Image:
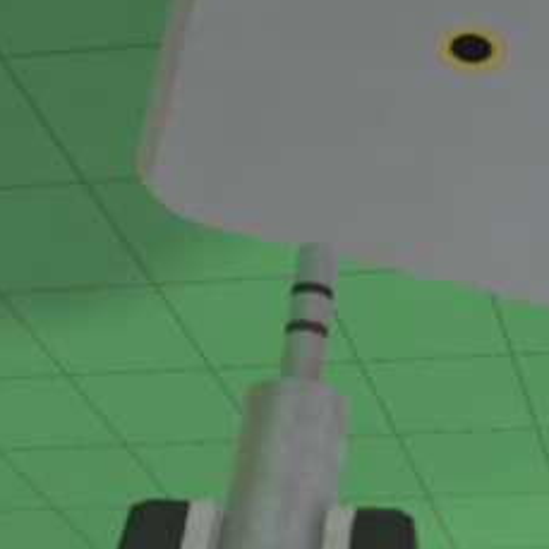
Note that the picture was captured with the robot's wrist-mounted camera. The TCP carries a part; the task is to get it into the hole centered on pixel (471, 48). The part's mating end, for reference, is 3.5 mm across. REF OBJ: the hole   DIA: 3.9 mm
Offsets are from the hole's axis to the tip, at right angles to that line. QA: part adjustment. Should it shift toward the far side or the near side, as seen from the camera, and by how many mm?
Near side, 9.1 mm
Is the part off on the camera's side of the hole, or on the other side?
the other side
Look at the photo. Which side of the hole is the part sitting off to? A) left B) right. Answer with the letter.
A
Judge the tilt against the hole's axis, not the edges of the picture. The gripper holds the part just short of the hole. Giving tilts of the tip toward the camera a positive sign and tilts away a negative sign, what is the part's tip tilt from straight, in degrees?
+5°
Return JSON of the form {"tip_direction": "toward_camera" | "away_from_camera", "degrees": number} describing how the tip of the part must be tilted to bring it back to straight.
{"tip_direction": "away_from_camera", "degrees": 5}
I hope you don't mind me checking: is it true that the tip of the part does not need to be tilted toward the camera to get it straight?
Yes
